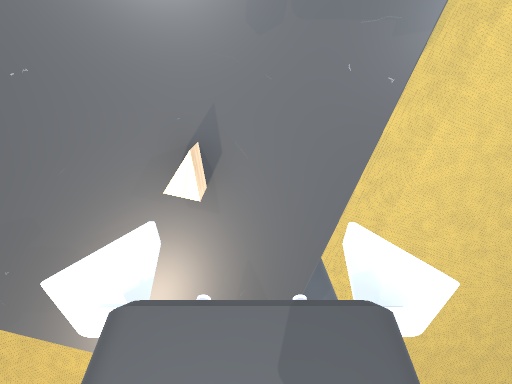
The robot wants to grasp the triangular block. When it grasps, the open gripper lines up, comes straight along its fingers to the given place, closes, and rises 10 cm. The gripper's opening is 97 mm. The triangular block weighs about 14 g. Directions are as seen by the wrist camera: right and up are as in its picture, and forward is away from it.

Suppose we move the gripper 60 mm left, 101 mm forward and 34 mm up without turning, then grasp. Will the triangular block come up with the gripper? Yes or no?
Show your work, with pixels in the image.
Open fingertips: (127, 177) and (240, 177)
Their height above the table: 20 mm
Way in: clear.
The fingers overlap it by 21 mm from their tips.
Width at the pads: 29 mm
Once gripped, the pads press on it head-on.
Weight: about 14 g
Center of mass: (188, 175)
The pads can hold that.
Answer: Yes

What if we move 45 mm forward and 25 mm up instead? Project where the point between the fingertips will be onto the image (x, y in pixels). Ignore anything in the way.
(252, 185)

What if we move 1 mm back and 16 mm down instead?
(252, 264)
